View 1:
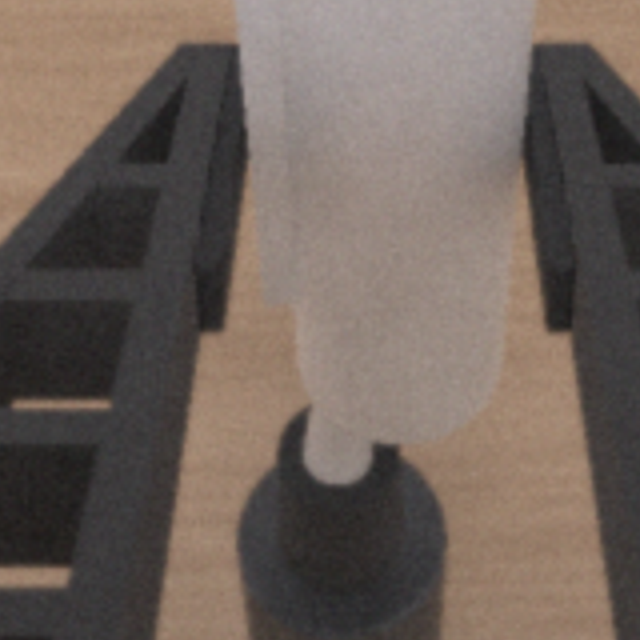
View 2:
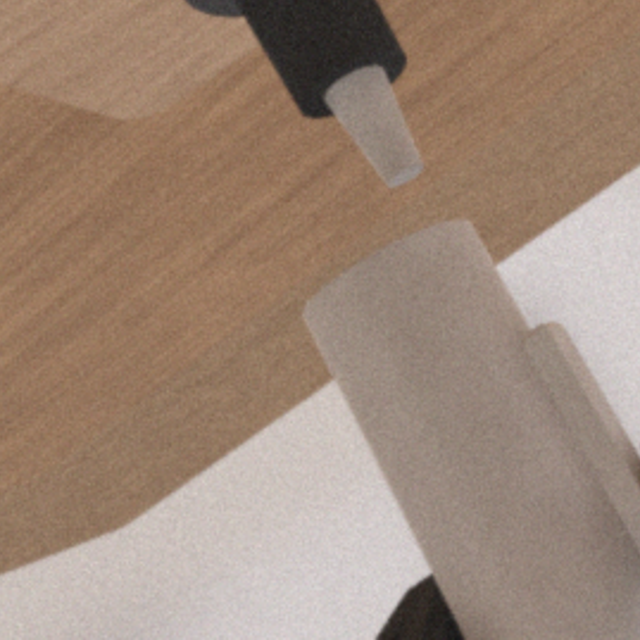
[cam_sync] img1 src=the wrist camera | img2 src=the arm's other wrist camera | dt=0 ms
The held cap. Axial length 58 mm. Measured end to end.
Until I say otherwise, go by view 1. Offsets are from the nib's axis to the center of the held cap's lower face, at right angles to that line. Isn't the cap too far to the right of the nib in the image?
Yes
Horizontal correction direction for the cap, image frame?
left
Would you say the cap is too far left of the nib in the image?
No
